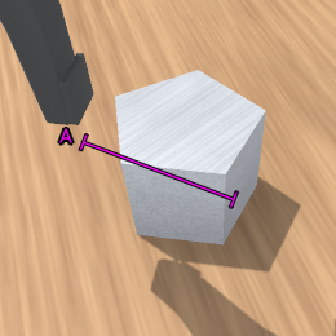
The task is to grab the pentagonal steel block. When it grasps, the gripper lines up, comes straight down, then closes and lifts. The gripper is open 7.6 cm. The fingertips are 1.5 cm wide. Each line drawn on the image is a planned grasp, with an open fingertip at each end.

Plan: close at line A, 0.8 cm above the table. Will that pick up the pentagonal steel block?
No
